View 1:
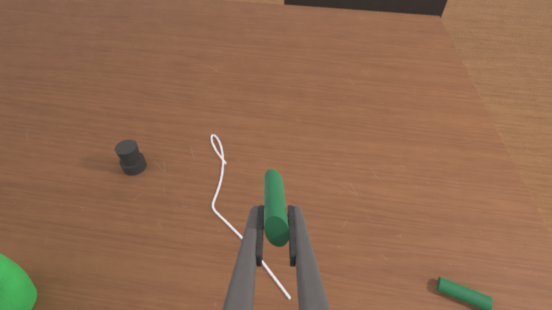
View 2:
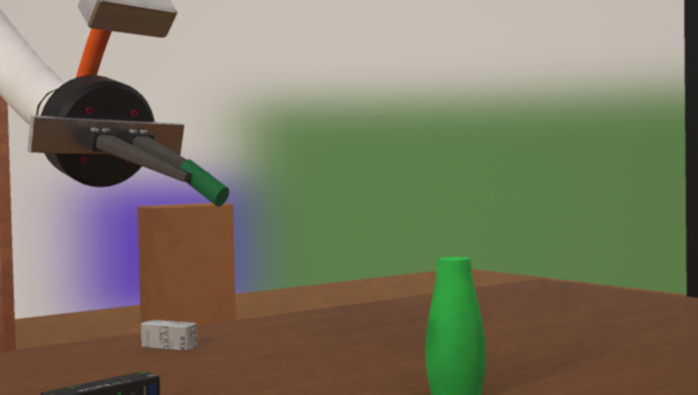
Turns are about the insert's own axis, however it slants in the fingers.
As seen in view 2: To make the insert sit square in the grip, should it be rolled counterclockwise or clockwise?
counterclockwise
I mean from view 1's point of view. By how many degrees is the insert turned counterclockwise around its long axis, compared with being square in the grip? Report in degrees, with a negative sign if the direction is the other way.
15
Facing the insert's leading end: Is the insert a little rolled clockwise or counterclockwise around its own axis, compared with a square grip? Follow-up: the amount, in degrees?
clockwise, 15°
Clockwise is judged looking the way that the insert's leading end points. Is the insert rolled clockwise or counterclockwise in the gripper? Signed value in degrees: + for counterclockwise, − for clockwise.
15
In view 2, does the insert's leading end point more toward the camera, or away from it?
toward
